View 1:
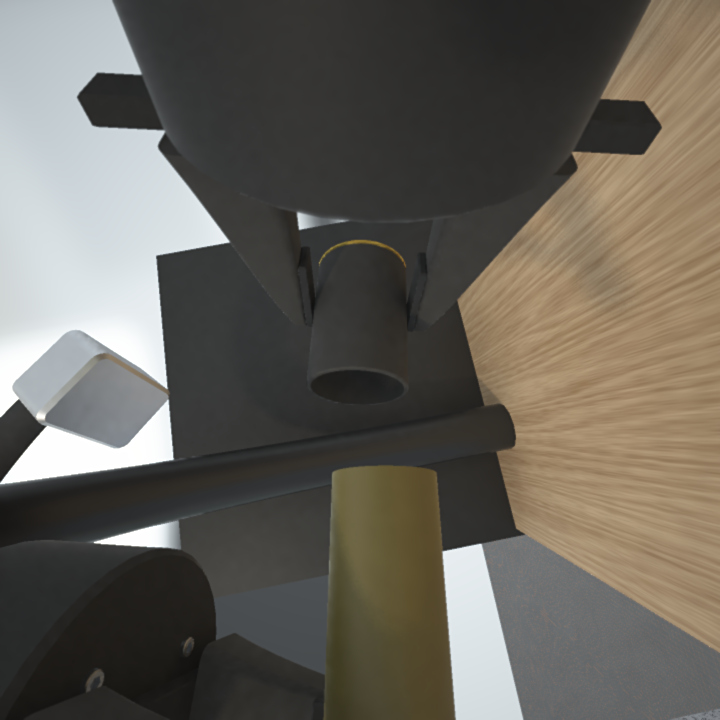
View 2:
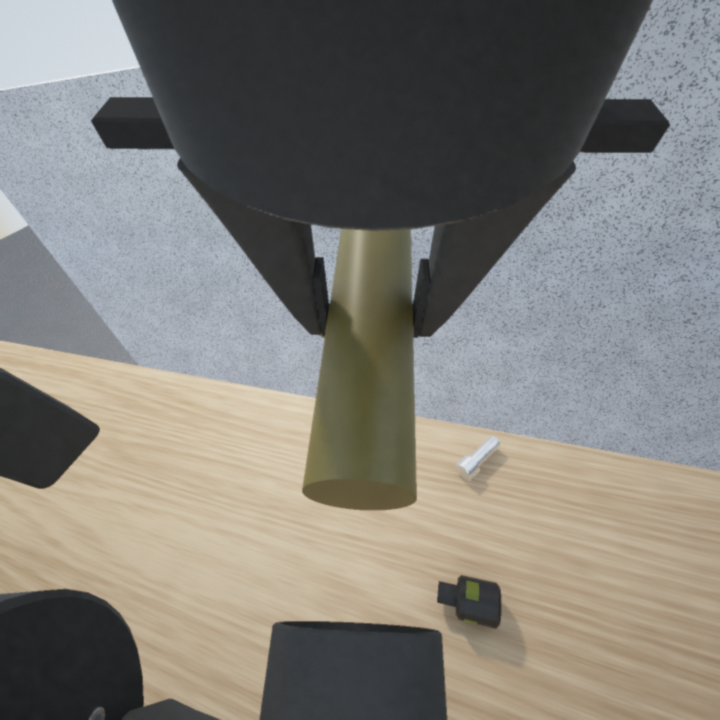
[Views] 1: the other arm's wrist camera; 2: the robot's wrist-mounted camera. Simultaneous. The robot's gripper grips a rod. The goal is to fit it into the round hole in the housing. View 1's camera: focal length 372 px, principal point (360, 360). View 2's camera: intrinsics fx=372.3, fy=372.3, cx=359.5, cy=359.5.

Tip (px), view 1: (383, 474)
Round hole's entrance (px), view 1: (357, 389)
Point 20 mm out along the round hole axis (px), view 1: (354, 453)
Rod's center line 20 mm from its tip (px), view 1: (385, 555)
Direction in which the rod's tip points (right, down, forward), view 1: [0.00, -0.91, 0.42]
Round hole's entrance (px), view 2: (356, 626)
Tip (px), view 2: (359, 496)
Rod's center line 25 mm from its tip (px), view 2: (364, 407)
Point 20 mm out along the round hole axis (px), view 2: (361, 515)
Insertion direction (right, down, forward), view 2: [-0.04, 0.84, -0.54]
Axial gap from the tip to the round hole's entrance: 2.60 cm
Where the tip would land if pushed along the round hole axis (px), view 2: (353, 623)
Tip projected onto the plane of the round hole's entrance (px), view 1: (384, 387)
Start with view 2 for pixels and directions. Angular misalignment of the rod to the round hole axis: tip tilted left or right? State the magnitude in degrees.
Left, 1°
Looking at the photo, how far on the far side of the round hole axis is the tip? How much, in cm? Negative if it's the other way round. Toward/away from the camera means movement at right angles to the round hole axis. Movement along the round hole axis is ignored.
0.88
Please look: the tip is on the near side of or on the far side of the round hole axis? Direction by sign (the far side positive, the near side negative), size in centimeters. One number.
0.88
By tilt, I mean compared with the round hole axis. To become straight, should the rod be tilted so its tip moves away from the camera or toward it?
It should be tilted so its tip moves away from the camera.
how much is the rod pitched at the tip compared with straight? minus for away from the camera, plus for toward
+2°
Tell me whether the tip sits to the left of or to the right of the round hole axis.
Left
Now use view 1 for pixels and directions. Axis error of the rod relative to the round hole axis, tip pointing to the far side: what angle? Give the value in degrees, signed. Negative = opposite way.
-1
